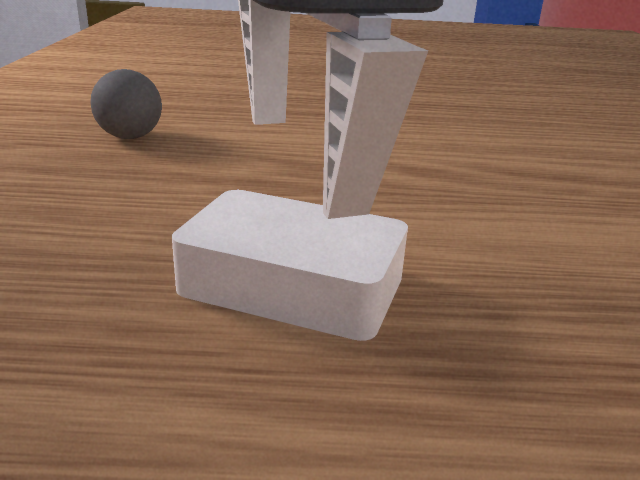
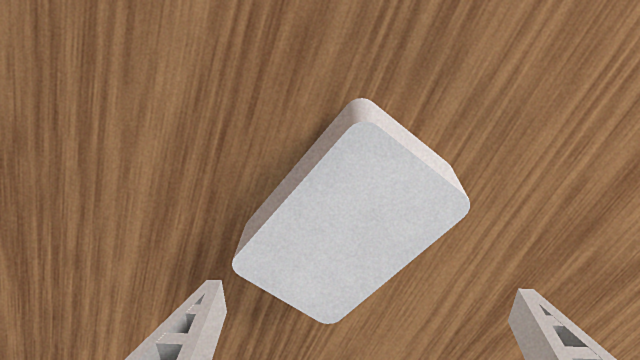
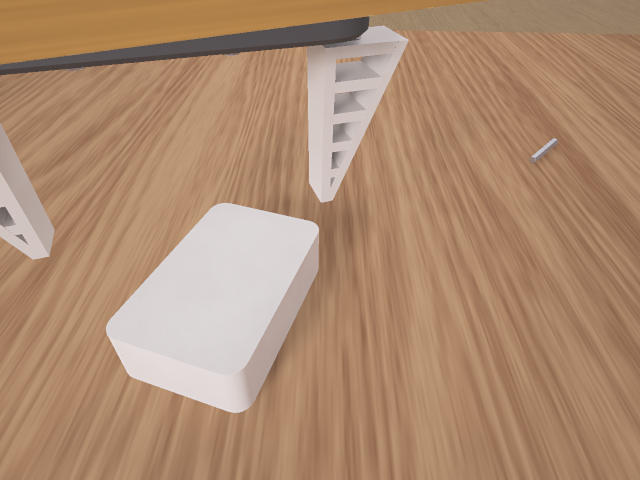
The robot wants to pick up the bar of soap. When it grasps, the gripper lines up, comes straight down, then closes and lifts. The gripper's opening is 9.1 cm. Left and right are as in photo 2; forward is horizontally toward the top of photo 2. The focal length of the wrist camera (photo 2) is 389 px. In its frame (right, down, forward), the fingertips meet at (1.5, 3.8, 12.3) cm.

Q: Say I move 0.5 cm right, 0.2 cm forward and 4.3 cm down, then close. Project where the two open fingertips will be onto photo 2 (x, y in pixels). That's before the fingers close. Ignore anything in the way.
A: (262, 215) and (484, 220)

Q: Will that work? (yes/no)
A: no

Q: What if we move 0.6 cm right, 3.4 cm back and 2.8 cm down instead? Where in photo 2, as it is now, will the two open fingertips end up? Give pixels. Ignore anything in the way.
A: (264, 306) and (481, 312)

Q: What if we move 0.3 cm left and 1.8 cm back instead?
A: (223, 334) and (491, 343)
